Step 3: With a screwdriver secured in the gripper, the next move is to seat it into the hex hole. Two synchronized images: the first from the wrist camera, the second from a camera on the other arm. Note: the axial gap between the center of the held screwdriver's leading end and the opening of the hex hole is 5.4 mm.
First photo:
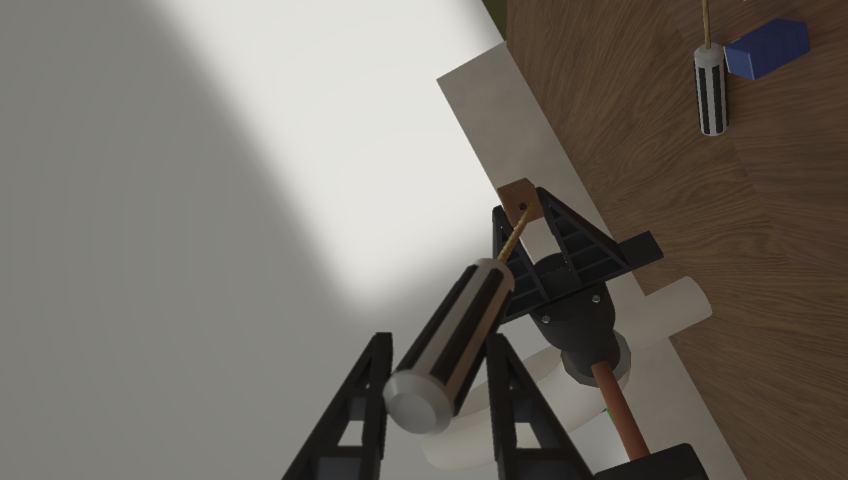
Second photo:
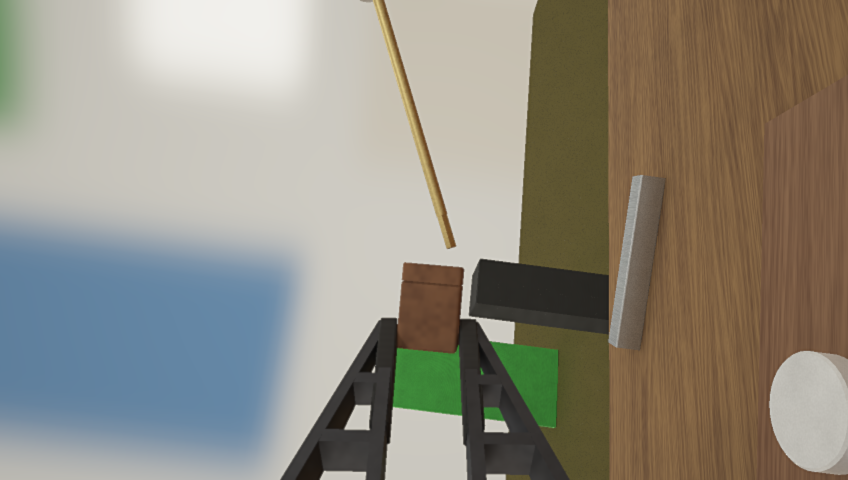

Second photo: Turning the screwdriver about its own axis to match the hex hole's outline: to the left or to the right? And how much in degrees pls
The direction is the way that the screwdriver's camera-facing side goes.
Unclear from this view: probably between 15 deg left and 20 deg right. I'd look again from closer, or from another side.
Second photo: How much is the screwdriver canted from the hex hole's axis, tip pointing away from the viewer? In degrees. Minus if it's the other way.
0
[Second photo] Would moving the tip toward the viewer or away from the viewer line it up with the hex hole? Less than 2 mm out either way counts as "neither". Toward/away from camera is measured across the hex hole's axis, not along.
neither
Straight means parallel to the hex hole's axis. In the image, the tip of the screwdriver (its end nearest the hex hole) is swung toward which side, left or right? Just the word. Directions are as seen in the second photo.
right
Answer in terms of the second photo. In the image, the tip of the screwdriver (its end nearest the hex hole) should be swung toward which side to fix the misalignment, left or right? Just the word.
left
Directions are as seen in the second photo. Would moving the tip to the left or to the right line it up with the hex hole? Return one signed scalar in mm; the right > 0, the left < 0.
-4.4
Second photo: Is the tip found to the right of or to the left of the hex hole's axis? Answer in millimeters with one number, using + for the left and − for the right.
-4.4
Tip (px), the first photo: (533, 205)
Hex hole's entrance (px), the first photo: (523, 206)
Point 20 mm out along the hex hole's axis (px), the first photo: (529, 214)
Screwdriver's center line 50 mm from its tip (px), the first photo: (510, 244)
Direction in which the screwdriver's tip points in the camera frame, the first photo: [0.35, -0.37, 0.86]
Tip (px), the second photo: (451, 248)
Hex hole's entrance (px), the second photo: (435, 265)
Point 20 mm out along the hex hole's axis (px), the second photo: (440, 197)
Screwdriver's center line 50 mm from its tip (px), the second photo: (404, 87)
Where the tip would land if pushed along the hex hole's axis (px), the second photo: (450, 266)
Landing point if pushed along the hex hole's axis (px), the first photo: (531, 203)
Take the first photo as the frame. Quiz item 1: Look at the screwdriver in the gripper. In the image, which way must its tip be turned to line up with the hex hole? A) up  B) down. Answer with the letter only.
B
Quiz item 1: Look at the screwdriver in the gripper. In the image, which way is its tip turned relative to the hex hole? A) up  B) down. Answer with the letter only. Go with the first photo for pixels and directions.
A
